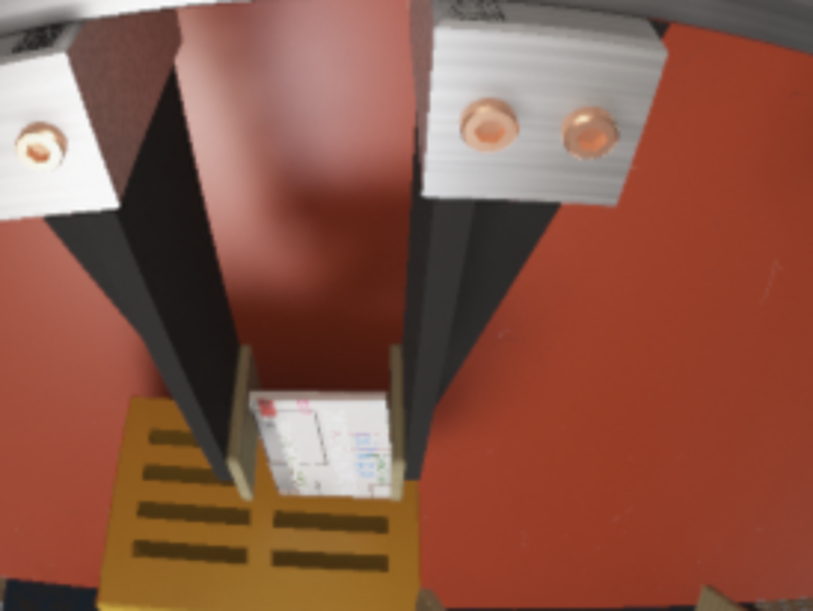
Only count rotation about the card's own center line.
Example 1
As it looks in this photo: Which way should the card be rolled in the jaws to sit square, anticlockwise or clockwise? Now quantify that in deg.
anticlockwise, 4°
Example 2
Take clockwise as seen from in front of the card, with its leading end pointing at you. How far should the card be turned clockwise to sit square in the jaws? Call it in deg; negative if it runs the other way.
+4
